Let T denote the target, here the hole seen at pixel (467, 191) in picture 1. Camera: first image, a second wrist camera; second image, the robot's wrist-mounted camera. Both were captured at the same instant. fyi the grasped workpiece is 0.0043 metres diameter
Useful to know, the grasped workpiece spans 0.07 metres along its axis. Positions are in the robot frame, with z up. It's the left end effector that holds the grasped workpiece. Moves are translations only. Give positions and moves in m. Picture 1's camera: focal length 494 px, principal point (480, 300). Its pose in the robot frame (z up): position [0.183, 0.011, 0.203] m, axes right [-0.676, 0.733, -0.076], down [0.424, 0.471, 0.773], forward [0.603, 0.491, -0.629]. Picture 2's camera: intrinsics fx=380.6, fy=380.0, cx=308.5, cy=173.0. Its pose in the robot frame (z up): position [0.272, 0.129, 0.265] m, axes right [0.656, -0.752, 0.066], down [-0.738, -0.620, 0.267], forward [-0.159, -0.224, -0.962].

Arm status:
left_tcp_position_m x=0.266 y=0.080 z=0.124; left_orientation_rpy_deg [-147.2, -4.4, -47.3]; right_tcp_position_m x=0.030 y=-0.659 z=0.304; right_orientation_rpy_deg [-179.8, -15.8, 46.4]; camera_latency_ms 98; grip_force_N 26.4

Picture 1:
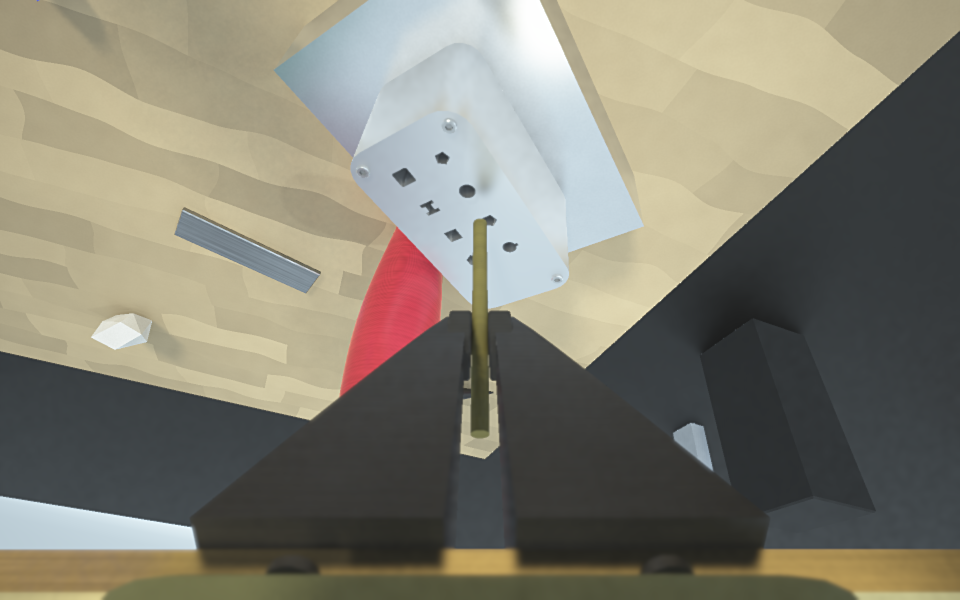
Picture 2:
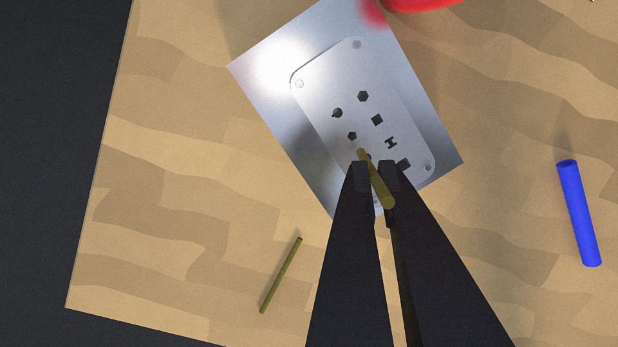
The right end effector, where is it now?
x=0.030 y=-0.659 z=0.304
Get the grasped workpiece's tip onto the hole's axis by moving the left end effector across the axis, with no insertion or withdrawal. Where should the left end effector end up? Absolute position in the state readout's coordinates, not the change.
x=0.265 y=0.073 z=0.124
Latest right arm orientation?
[-179.8, -15.8, 46.4]
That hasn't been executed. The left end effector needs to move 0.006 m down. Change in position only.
x=0.000 y=0.000 z=-0.006
